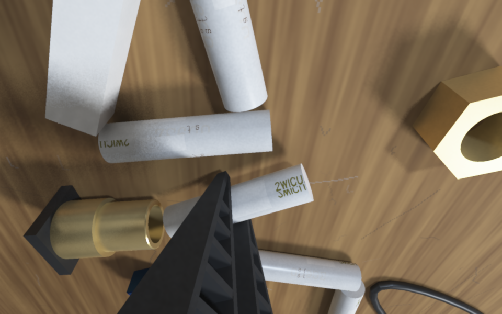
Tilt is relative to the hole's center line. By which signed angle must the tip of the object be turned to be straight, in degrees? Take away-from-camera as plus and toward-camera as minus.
-14°
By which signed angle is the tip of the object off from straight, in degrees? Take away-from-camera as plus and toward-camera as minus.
+14°
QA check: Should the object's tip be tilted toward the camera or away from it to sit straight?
The tip should be tilted 14° toward the camera.
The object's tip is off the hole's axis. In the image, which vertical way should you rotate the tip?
Up
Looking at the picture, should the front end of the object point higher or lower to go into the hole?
higher
